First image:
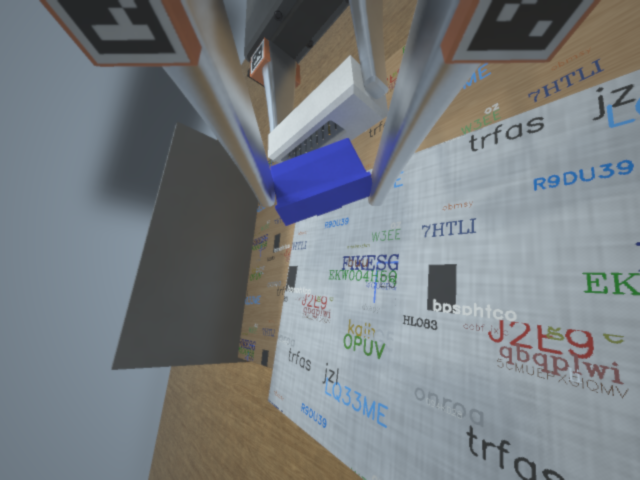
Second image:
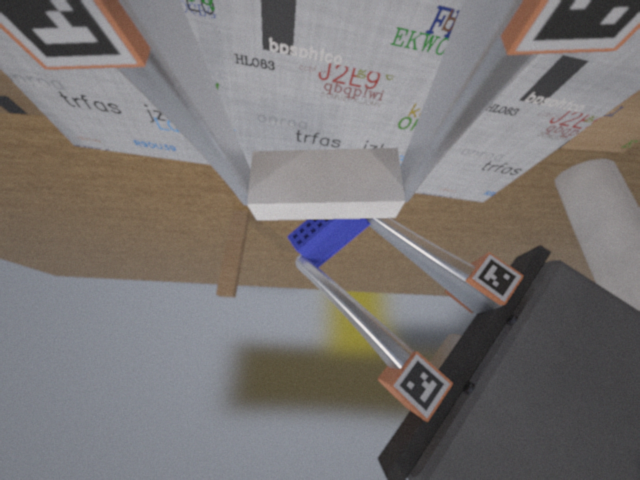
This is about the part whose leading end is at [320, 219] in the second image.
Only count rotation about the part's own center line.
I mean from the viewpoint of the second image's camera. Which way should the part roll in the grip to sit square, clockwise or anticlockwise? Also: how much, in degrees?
14° anticlockwise
